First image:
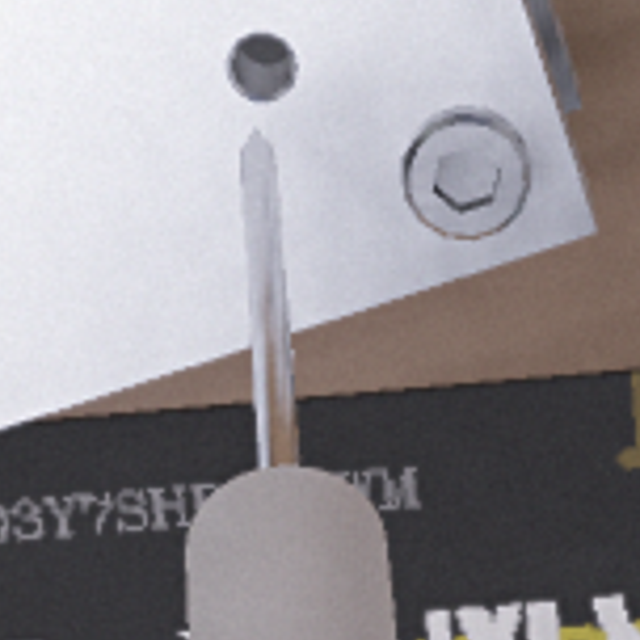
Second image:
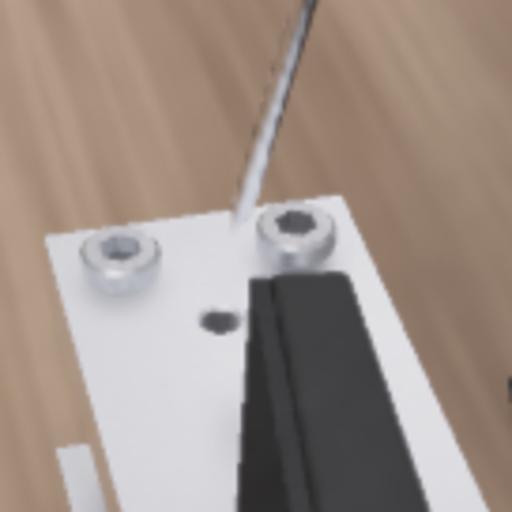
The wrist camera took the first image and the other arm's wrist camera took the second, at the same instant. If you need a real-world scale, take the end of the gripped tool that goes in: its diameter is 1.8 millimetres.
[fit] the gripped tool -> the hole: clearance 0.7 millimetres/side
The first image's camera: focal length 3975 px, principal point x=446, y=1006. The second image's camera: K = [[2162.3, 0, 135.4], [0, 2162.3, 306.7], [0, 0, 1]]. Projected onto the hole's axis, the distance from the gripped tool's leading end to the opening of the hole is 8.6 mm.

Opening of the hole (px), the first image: x=261, y=67
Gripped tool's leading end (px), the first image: x=255, y=129
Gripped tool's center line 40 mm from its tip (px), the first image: x=288, y=583
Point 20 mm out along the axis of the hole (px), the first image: x=245, y=175
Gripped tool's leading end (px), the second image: x=233, y=236
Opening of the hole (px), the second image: x=220, y=319
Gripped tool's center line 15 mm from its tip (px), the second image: x=282, y=76
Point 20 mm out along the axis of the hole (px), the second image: x=222, y=115
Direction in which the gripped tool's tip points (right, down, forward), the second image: [-0.22, 0.77, 0.59]
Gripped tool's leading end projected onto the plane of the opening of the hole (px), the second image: x=231, y=320
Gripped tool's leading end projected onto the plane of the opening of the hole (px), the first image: x=262, y=85
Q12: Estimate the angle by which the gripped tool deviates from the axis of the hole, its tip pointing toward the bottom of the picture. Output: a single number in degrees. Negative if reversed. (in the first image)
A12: -13.0
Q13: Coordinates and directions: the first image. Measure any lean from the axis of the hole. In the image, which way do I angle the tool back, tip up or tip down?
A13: Tip down
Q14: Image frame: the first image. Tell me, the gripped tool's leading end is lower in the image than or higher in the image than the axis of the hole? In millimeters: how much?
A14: Lower, 0.9 mm
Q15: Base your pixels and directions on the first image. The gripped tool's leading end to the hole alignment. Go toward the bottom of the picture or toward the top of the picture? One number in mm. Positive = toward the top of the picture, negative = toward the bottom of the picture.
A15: 0.9
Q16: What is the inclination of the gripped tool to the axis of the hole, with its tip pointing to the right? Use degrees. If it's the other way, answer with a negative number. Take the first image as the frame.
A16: -4.0
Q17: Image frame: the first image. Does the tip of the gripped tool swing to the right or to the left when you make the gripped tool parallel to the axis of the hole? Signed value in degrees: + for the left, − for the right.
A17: -4.0
